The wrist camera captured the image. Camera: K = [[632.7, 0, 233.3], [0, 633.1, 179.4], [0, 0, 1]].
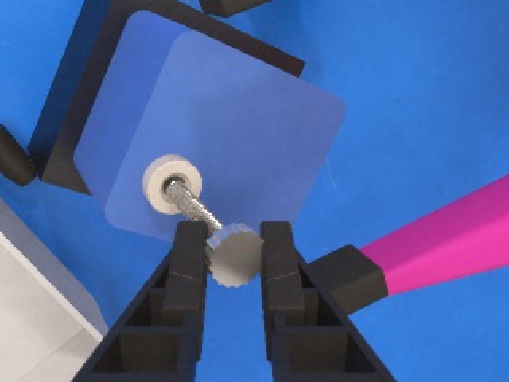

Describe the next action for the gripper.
It's lined up and straight, so slide it straight in.
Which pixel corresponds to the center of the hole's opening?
[175, 188]
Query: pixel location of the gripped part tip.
[175, 190]
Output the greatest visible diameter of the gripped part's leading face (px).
20
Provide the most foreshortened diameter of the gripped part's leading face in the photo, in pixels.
17
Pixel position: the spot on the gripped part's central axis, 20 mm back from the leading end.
[201, 218]
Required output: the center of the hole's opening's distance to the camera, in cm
18.3 cm
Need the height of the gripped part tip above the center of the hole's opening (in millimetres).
1.1
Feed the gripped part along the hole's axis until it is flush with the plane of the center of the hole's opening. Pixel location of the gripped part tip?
[174, 188]
